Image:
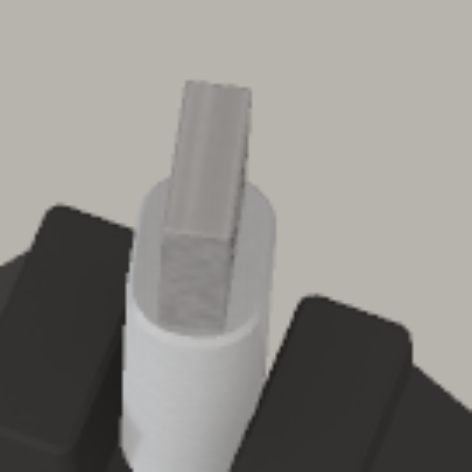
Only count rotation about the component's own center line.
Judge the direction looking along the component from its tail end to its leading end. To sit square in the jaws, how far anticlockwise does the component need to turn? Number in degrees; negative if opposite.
14.5
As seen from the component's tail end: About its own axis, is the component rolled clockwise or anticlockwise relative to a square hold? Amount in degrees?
14.5° clockwise
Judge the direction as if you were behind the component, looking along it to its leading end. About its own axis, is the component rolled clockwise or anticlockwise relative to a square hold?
clockwise
